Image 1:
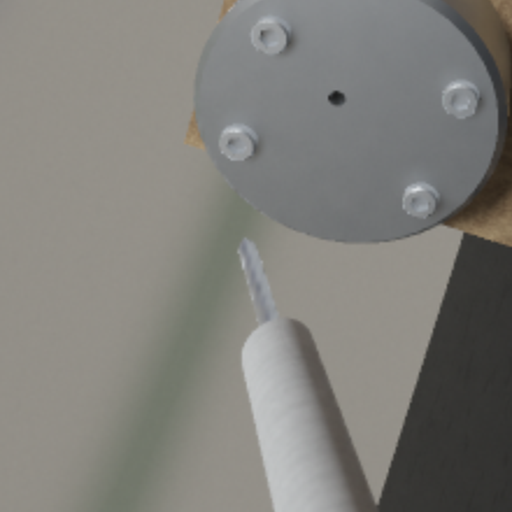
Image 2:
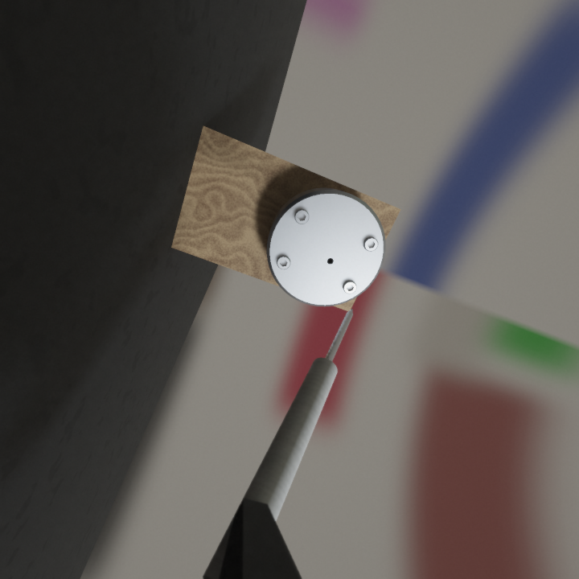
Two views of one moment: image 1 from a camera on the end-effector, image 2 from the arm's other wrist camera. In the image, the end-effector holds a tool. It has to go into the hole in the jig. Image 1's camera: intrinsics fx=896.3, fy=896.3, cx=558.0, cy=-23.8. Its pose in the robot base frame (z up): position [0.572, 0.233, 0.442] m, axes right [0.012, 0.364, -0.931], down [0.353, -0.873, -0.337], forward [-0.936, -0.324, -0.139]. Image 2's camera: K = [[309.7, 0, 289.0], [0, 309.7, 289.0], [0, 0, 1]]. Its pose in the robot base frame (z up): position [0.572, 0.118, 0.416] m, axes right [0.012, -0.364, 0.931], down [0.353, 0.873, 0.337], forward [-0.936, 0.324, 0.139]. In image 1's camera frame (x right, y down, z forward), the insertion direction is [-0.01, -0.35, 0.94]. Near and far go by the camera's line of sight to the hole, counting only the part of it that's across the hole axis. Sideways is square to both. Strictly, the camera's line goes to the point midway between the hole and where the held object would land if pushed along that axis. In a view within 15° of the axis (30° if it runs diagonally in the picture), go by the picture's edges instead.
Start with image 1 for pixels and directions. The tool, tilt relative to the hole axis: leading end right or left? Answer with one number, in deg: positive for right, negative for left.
-16

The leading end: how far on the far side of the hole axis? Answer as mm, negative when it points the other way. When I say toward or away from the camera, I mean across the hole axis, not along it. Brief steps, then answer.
Image 1: leading end at (244, 239), hole at (336, 98)
Image 2: leading end at (352, 309), hole at (330, 261)
Let g be the gap along the axis, d the offset away from image 1's camera, and s the offset to the right in image 1
s ≈ -3.3 mm
In image 1 it looks 20.9 mm out along the axis: 0.52 g + 0.86 d + 0.02 s = 20.9
In image 2 it looks 18.1 mm out along the axis: 0.3 g - 0.54 d - 0.79 s = 18.1
Solving: g = 45.7 mm, d = -3.3 mm
Final answer: -3.3

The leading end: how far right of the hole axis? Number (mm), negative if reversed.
-3.3

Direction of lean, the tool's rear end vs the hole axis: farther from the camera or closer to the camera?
closer
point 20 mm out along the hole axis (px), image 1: (309, 159)
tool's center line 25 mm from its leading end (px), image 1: (272, 331)
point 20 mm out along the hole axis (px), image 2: (336, 274)
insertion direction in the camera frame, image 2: [-0.01, -0.35, 0.94]
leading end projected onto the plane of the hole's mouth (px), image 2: (333, 269)
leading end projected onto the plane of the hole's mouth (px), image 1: (326, 77)
